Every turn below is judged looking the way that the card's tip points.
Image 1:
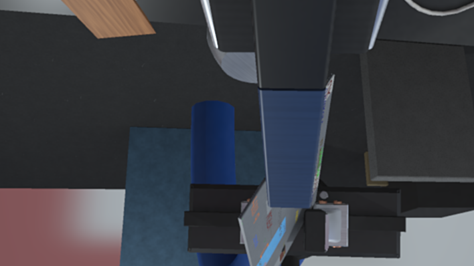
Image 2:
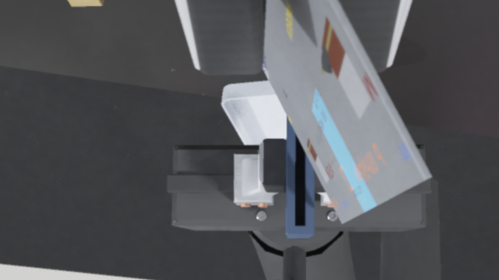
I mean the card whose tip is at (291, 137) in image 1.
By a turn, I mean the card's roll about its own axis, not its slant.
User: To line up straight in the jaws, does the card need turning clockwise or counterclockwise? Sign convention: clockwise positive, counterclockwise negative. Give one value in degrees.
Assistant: +26.7

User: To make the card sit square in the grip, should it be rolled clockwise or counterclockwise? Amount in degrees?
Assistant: Clockwise, 26.7°
